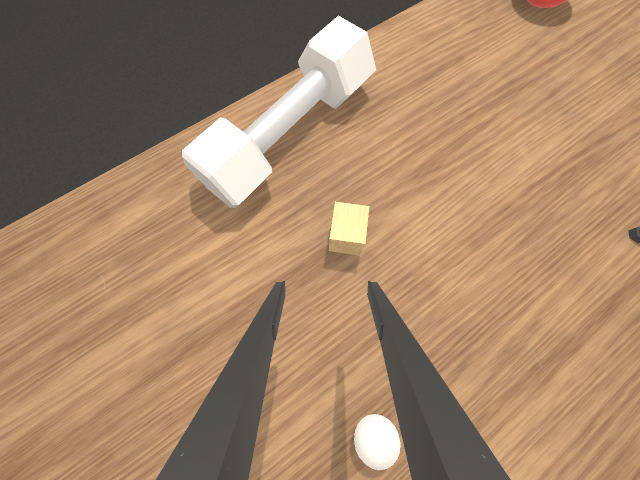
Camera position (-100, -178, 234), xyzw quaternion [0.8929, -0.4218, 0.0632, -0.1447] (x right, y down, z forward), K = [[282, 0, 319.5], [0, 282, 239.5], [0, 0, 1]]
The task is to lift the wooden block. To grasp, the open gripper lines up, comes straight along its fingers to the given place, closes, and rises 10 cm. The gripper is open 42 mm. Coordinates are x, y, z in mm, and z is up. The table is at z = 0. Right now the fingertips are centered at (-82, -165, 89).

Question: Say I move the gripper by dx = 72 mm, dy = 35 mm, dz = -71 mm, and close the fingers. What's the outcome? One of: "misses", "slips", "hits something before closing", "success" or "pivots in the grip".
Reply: success

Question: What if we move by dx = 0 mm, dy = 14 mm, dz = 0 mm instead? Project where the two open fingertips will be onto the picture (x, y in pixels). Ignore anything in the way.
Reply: (264, 270) and (345, 270)

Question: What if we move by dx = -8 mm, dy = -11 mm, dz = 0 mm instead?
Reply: (291, 314) and (376, 314)

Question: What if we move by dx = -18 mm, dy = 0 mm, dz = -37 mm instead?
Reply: (273, 319) and (341, 319)

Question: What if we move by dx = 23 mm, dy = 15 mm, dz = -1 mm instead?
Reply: (292, 237) and (369, 237)
